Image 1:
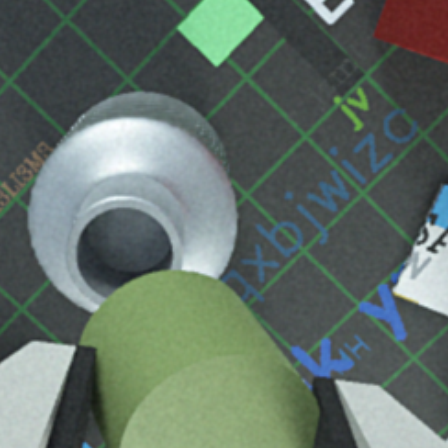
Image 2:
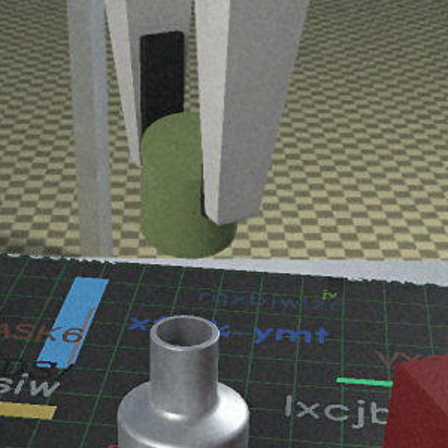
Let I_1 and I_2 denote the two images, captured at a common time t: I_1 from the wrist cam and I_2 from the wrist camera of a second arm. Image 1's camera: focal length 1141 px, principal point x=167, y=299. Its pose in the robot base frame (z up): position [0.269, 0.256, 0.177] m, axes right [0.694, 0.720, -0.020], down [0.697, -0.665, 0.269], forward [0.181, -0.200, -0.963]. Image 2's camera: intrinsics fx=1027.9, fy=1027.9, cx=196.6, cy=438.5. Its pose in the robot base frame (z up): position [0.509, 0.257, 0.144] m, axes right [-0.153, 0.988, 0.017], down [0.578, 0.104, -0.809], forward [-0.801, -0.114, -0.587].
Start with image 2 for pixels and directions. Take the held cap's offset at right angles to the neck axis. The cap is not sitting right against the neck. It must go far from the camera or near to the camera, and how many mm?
Far from the camera, by 8.0 mm.
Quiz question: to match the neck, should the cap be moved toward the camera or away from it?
Away from it
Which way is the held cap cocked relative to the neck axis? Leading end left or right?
left
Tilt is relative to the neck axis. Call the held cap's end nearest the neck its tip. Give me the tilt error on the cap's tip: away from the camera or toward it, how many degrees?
Away from the camera, 18.5°
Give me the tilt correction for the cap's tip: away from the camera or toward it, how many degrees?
Toward the camera, 18.5°
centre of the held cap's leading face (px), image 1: x=166, y=353
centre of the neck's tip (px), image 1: x=124, y=255
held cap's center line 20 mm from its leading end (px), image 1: x=216, y=440
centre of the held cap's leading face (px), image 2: x=188, y=225
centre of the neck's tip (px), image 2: x=184, y=331
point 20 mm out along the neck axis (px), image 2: x=185, y=258
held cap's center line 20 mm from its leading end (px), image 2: x=193, y=152
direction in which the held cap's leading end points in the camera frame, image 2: [-0.06, 0.58, 0.81]
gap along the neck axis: 31.9 mm
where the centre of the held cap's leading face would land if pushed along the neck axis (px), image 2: x=186, y=348
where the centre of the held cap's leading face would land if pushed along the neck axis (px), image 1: x=171, y=284
